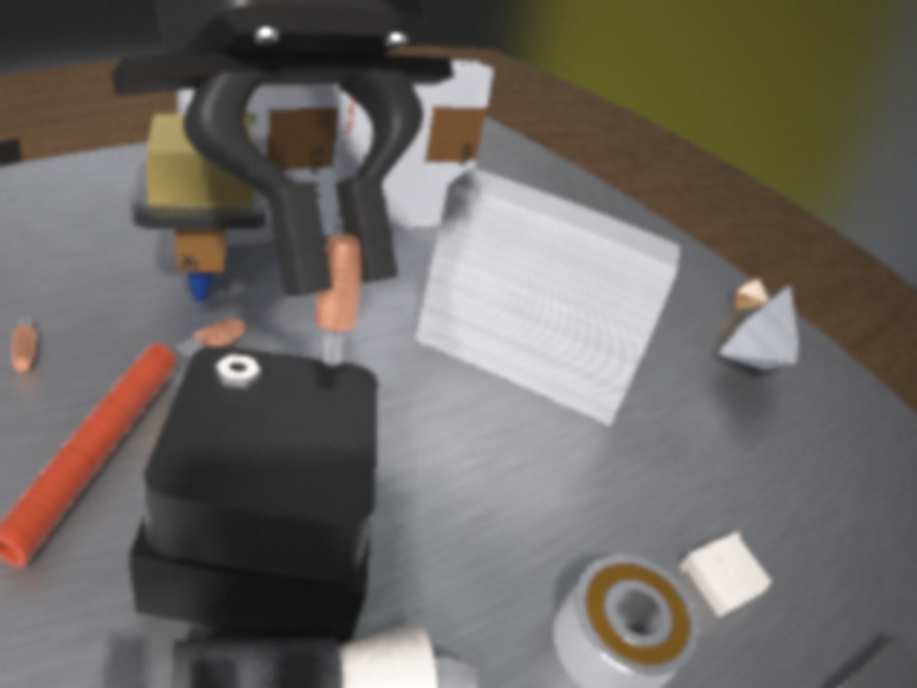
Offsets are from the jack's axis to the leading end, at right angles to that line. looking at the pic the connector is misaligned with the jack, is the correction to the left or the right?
to the left

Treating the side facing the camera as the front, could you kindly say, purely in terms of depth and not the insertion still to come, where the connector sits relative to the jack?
In front of it

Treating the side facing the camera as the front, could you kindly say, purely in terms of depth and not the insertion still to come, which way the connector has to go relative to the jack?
Toward the back
